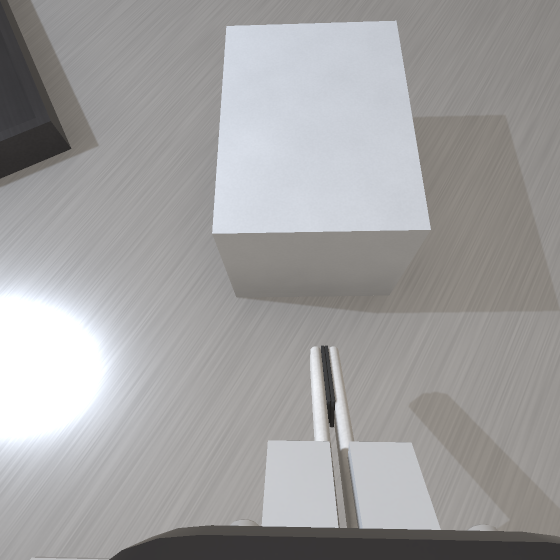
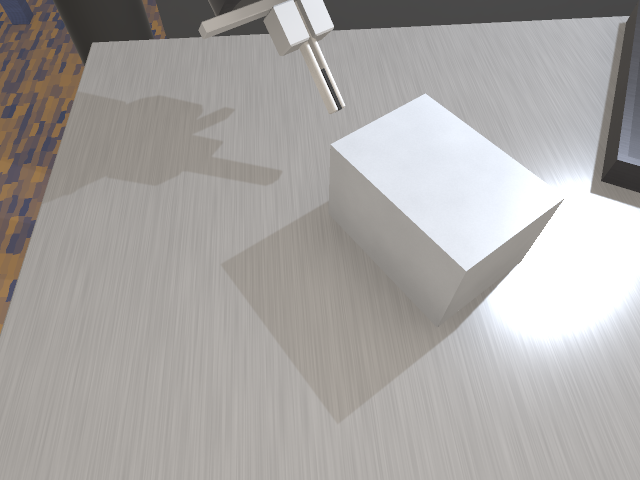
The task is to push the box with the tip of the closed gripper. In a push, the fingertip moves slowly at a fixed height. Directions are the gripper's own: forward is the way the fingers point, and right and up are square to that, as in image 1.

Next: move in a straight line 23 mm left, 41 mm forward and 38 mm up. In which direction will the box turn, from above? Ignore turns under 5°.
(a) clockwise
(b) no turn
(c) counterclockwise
a
